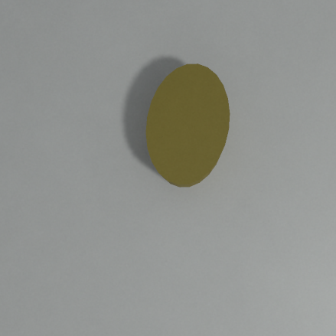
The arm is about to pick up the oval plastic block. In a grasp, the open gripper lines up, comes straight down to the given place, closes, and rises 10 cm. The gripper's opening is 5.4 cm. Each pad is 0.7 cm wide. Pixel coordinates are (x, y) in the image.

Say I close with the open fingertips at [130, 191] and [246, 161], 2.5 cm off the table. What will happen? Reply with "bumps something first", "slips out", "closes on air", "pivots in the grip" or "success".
closes on air
